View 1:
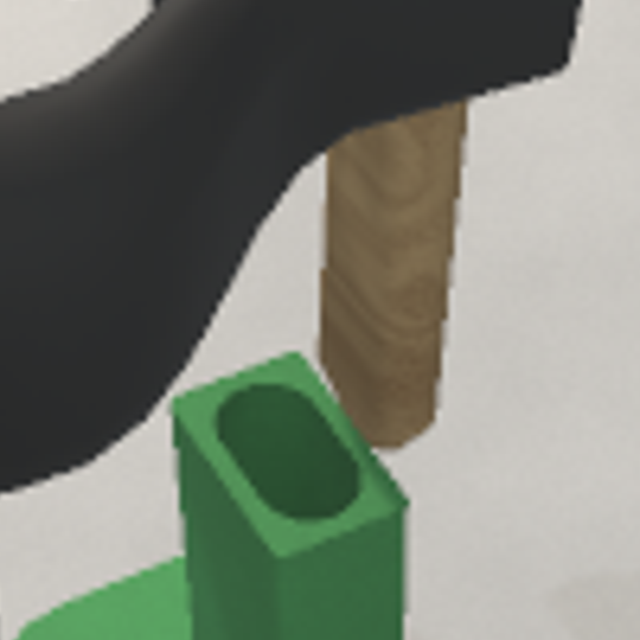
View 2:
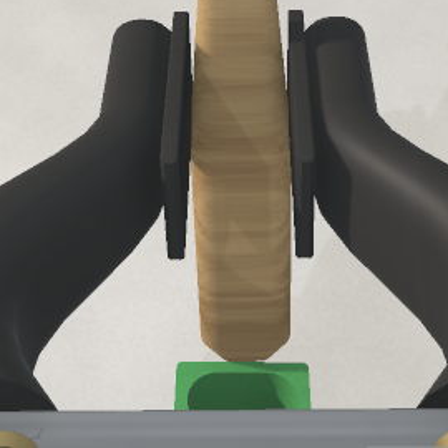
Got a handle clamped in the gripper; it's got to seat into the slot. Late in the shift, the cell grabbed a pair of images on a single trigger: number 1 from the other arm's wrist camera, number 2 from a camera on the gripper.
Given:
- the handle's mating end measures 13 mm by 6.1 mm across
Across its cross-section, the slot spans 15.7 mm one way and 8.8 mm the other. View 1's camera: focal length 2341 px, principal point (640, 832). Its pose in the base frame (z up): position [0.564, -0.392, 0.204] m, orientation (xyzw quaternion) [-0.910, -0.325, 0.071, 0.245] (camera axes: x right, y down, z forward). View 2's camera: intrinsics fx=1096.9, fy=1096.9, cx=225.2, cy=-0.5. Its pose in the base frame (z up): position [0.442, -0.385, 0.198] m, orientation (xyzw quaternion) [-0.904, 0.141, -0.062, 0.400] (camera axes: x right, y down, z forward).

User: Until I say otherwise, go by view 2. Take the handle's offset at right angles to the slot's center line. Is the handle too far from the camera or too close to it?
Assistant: Too far from the camera, by 8 mm.
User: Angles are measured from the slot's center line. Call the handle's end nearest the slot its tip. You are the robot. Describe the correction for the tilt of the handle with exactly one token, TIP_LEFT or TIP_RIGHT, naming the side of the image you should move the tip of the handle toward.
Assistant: TIP_LEFT
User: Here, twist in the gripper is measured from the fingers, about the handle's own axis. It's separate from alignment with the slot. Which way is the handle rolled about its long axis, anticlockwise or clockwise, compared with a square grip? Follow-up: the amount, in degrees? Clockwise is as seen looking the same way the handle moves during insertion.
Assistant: anticlockwise, 1°
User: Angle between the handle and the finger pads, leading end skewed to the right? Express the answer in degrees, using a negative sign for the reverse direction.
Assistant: 0
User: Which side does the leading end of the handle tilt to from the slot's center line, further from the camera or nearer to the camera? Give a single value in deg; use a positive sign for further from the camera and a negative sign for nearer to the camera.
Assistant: -4
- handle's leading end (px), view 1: (373, 419)
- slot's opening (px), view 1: (288, 451)
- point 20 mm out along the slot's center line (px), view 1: (281, 272)
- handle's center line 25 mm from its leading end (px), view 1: (392, 177)
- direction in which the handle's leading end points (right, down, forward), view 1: [-0.15, 0.58, 0.80]
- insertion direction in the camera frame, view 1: [-0.10, 0.53, 0.84]
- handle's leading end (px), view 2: (245, 351)
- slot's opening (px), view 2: (242, 399)
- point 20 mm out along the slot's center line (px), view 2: (244, 311)
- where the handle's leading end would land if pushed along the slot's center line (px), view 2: (245, 352)
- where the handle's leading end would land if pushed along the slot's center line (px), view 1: (373, 422)
